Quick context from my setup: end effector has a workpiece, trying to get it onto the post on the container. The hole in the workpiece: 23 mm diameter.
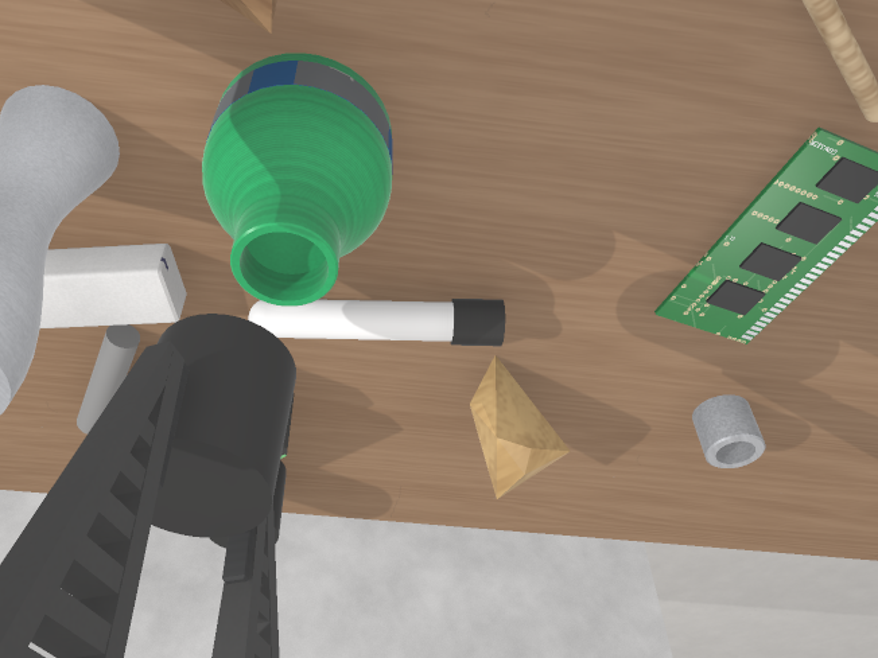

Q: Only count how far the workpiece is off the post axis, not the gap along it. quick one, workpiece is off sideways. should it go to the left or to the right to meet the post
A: to the right

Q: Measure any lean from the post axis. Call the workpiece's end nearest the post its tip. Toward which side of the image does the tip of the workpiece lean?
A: Right

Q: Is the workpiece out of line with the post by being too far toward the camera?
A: No

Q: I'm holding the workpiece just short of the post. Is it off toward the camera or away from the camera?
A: It's off away from the camera.

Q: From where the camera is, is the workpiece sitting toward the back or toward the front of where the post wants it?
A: back

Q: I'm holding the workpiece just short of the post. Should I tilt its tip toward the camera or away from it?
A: Toward the camera.
